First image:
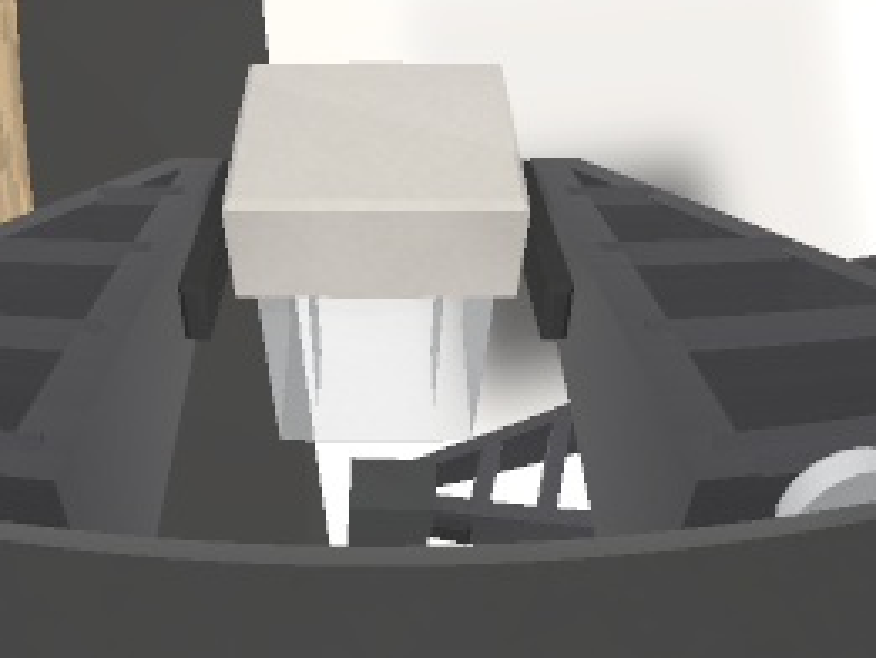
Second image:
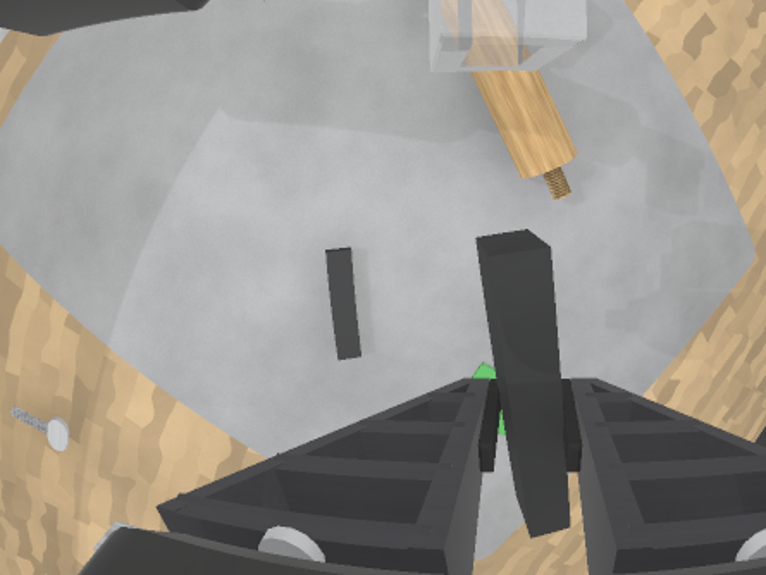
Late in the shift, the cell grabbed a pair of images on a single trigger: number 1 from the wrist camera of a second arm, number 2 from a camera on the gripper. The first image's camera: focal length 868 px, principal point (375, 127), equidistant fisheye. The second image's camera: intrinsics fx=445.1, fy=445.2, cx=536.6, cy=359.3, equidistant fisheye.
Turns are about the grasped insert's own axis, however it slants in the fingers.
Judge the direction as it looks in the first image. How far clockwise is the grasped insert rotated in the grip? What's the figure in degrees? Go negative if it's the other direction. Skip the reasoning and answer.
-15

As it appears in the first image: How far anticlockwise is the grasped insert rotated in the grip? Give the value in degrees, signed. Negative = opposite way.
15

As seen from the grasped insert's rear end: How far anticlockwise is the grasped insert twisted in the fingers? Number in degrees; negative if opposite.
-15

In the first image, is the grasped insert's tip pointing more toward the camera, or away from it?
Toward

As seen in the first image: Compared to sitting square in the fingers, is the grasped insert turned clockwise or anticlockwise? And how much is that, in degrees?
Anticlockwise, 15 degrees
